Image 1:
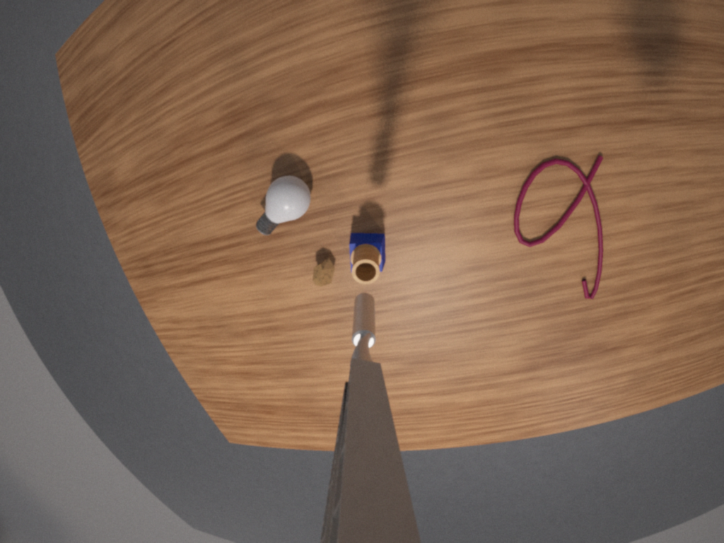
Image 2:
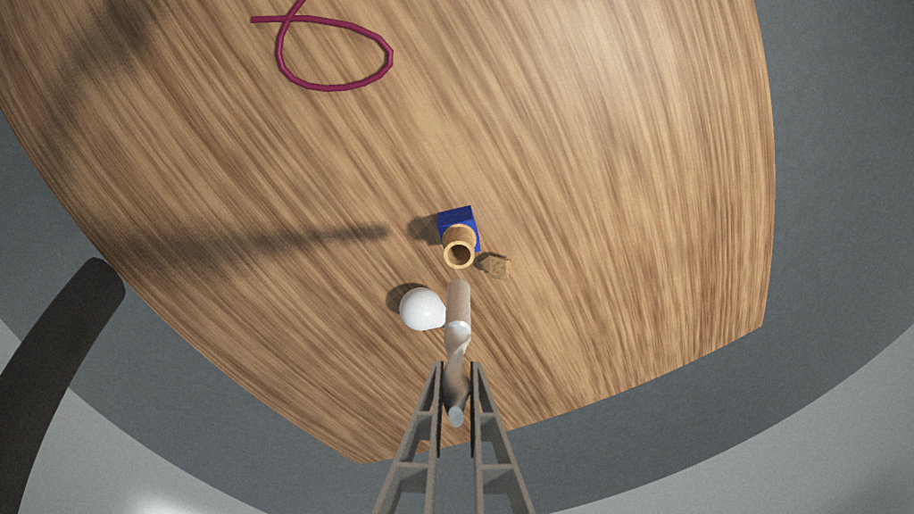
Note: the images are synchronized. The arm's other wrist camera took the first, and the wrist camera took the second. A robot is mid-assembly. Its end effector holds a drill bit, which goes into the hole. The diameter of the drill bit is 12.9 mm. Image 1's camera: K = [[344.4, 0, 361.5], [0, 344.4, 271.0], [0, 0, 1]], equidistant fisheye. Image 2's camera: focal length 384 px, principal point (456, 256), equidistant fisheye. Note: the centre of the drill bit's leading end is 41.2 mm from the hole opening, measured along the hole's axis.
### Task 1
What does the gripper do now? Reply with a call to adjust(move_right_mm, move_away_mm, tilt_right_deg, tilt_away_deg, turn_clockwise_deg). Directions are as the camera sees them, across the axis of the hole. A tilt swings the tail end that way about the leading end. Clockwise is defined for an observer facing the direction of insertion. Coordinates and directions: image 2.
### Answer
adjust(0.0, -0.4, 0, 0, 0)
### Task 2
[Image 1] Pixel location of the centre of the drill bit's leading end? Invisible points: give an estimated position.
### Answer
(364, 300)
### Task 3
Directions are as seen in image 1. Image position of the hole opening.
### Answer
(365, 272)
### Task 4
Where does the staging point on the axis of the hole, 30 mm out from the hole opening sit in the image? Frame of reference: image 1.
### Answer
(365, 292)
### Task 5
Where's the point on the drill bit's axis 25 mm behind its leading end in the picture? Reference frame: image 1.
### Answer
(364, 322)
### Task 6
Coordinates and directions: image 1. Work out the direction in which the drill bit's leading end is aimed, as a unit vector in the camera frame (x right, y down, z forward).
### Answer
[0.02, -0.44, 0.90]
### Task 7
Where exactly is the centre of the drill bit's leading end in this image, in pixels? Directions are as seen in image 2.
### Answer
(458, 287)
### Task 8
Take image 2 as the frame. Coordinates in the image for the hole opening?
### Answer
(459, 255)
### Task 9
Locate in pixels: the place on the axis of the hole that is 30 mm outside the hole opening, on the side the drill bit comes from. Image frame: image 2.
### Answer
(458, 277)
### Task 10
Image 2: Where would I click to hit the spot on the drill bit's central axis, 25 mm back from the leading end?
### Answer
(458, 312)
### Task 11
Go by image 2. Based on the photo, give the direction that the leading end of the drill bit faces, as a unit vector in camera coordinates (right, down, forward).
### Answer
[0.01, -0.45, 0.89]
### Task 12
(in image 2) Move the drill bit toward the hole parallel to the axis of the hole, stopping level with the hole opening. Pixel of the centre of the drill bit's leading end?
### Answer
(459, 255)
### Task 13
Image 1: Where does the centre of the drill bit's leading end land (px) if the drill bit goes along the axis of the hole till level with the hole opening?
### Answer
(365, 272)
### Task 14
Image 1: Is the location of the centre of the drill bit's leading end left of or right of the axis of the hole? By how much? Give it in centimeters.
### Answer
0.0 cm
